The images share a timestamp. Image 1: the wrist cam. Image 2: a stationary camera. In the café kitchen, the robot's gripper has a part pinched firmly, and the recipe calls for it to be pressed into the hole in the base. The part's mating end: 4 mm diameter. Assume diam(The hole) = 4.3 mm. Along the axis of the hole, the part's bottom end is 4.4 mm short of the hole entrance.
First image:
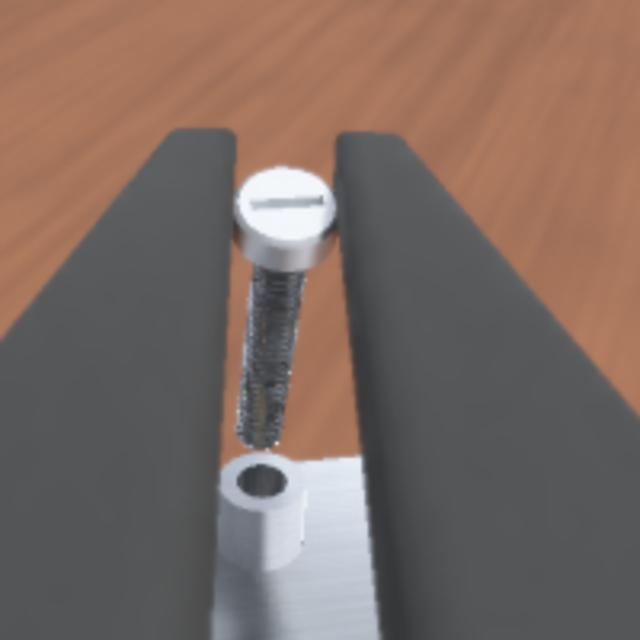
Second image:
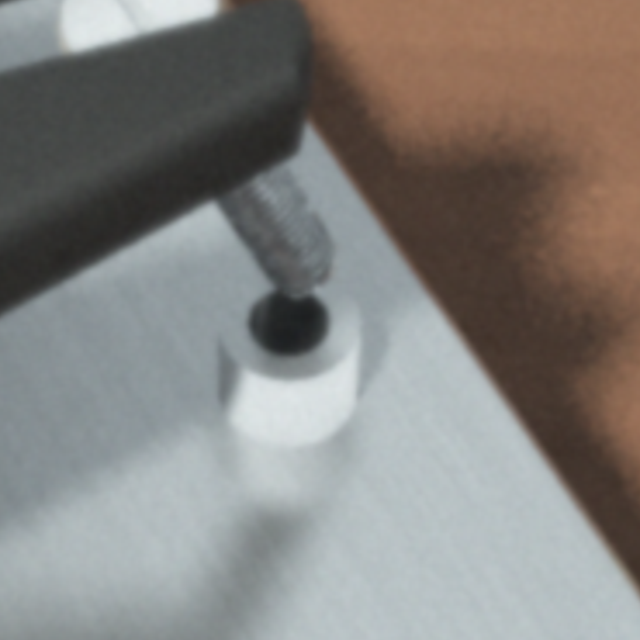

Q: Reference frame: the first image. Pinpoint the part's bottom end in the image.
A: (258, 431)
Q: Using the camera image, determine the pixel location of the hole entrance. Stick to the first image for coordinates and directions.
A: (262, 481)
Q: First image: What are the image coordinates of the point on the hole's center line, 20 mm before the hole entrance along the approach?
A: (269, 272)
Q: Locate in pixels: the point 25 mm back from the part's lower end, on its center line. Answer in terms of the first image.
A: (284, 226)
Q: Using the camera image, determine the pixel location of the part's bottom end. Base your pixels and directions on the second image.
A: (301, 261)
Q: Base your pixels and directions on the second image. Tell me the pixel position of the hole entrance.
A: (289, 322)
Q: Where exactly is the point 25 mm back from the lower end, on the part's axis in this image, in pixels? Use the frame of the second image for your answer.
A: (149, 29)
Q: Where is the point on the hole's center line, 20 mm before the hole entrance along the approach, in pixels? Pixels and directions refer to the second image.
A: (295, 82)
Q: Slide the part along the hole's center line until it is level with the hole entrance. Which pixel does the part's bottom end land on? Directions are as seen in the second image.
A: (300, 311)
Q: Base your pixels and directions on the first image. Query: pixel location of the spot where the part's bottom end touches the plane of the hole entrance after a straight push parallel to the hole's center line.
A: (257, 475)
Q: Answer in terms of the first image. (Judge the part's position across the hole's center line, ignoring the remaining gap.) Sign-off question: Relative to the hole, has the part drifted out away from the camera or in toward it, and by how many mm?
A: Out away from the camera, 0.7 mm
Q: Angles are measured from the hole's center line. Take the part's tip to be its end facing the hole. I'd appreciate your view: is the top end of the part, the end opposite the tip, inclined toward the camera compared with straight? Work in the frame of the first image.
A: Yes
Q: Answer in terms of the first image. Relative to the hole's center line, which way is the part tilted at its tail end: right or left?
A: right
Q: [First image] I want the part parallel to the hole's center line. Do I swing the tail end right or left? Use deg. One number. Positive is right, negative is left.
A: -3
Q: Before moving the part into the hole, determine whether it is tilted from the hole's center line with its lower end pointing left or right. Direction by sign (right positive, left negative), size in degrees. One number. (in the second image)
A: 17
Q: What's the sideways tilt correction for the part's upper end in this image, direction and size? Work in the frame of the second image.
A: Right, 17°
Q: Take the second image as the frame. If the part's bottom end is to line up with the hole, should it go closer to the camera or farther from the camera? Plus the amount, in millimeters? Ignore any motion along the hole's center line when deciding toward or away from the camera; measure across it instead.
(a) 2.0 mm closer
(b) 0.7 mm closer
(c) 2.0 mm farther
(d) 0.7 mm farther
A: b
